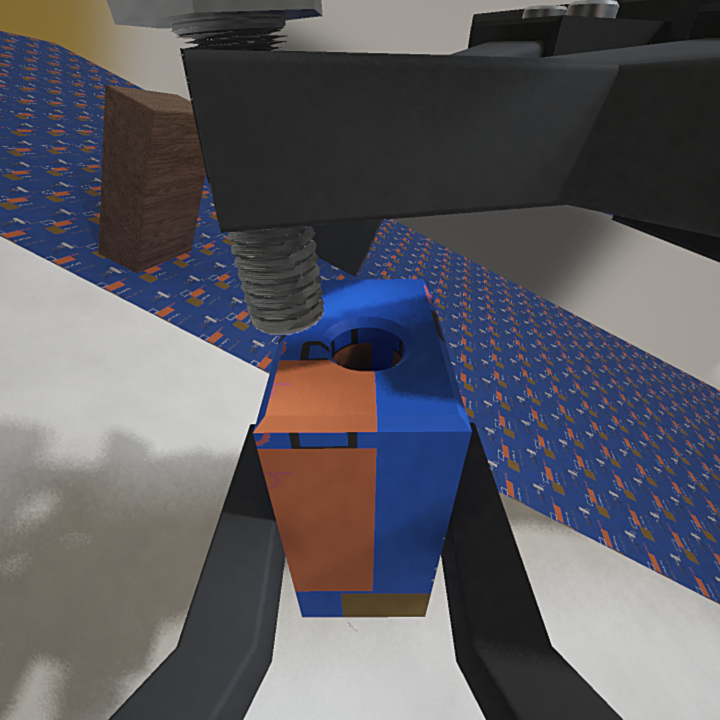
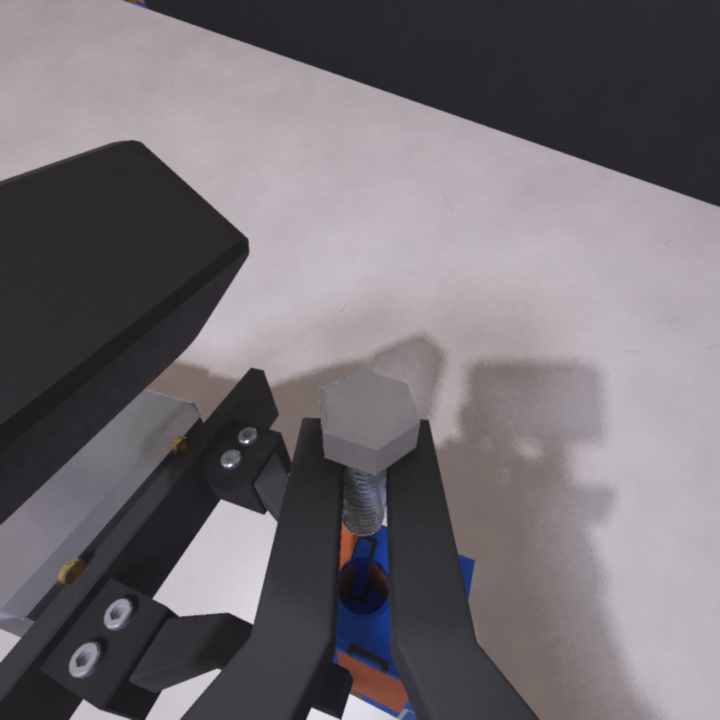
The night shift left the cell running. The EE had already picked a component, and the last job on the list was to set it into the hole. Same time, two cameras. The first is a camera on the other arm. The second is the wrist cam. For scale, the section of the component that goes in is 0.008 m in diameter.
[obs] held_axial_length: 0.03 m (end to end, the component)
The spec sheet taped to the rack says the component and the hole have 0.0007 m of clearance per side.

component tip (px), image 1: (288, 315)
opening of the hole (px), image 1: (367, 341)
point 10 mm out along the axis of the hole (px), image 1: (367, 265)
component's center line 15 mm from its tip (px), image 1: (257, 161)
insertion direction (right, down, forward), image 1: [0.01, 0.78, 0.62]
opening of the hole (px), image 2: (363, 582)
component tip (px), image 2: (362, 515)
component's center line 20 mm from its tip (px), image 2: (365, 448)
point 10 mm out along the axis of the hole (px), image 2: (363, 560)
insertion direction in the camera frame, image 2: [0.00, 0.73, 0.69]
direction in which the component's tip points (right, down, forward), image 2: [-0.02, 0.76, 0.65]
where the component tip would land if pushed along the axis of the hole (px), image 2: (362, 529)
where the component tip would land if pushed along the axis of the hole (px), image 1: (294, 359)

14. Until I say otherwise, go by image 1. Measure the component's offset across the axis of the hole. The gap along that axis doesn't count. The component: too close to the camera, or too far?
Too close

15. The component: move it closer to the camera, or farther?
Farther

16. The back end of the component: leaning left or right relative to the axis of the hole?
left
